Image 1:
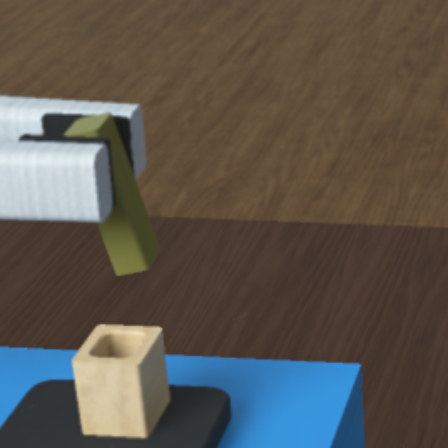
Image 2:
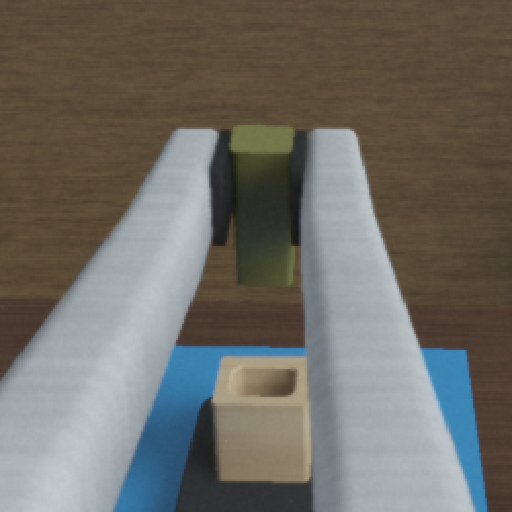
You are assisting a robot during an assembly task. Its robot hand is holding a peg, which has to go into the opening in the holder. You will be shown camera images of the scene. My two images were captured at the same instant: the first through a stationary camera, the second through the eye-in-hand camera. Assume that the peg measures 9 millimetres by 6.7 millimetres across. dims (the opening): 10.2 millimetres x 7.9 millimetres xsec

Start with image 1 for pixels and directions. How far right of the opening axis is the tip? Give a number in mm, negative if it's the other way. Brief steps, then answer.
Tip at x=138, y=262, opening at x=117, y=344
Gap along the axis ≈ 17.0 mm
Pushed straight in, it lands at x=148, y=346
Its miss has a component of 30.4 px right
Scale that way ≈ 5.48 px/mm
Offset = 30.4 / 5.48 = 5.5 mm
Final answer: 5.5

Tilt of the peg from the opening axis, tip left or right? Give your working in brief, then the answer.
Tip at x=138, y=262
20 mm back along its center line: x=100, y=159
If it were straight, that would be at x=126, y=156
The difference has a component of 25.8 px left
At about 5.86 px/mm, that's 25.8 / 5.86 = 4.4 mm
Its top leans asin(4.4 / 20) = 13° that way, so its tip points right
Final answer: Right

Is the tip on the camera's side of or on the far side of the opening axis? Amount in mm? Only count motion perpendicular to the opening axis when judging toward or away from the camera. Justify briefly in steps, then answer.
Image 1: tip at x=138, y=262, opening at x=117, y=344
Image 2: tip at x=265, y=271, opening at x=263, y=380
Let g be the gap along the axis, d the offset away from image 1's camera, and s the offset to the right in image 1
s ≈ 5.6 mm
In image 1 it looks 14.1 mm out along the axis: 0.9 g + 0.44 d = 14.1
In image 2 it looks 1.0 mm across the axis (right is positive): -0.97 d - 0.24 s = 1.0
Solving: g = 16.8 mm, d = -2.4 mm
Final answer: Camera's side, 2.4 mm

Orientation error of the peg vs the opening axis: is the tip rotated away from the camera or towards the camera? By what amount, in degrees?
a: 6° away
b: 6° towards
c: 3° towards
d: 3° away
c

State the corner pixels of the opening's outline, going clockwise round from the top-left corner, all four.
x=106, y=330, x=146, y=332, x=130, y=357, x=88, y=355

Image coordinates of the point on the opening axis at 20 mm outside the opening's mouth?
x=104, y=244

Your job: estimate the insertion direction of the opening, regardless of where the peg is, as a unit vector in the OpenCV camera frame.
[0.03, 0.88, 0.47]

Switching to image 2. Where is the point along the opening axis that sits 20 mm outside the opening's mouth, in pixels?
x=259, y=274

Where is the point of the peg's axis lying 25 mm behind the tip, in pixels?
x=262, y=147

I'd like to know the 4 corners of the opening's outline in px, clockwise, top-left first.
x=234, y=365, x=296, y=366, x=293, y=395, x=229, y=394

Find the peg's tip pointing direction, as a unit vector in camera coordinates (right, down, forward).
[-0.03, 0.80, 0.60]

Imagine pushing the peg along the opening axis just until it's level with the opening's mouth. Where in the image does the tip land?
x=268, y=358
